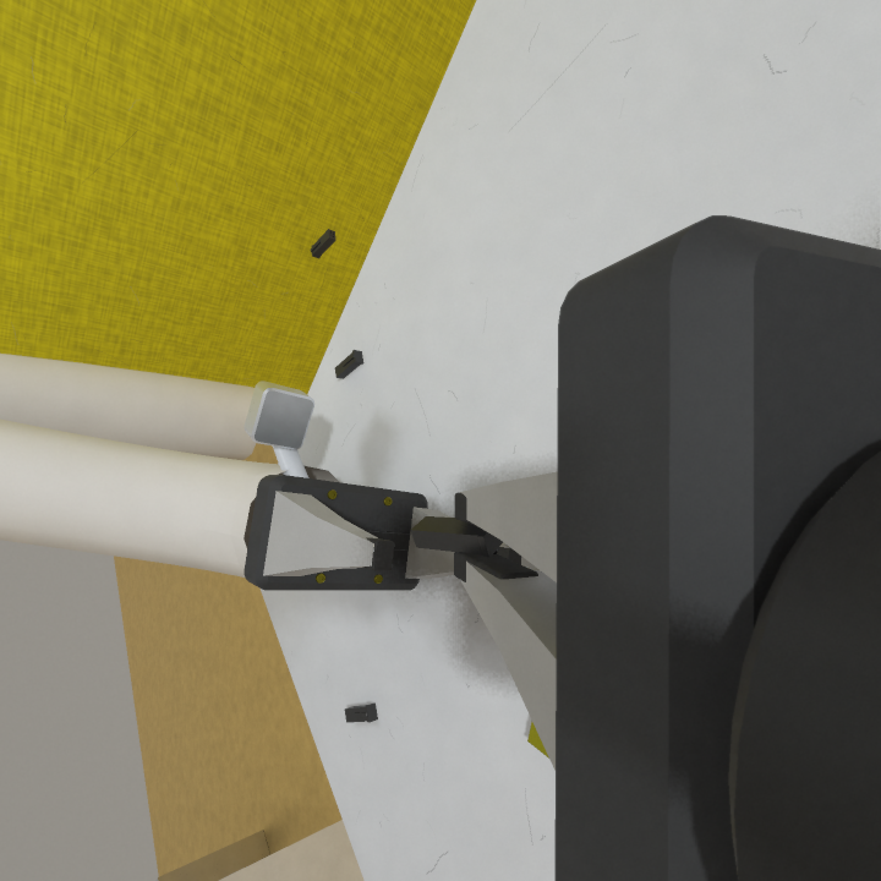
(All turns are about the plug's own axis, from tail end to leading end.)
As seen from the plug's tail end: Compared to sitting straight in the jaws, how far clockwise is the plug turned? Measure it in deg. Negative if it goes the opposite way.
-25
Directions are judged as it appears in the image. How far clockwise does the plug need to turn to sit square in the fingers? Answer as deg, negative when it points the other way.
+25
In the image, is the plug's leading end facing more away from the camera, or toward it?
away
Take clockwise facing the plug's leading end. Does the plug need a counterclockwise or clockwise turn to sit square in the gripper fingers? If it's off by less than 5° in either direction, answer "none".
counterclockwise
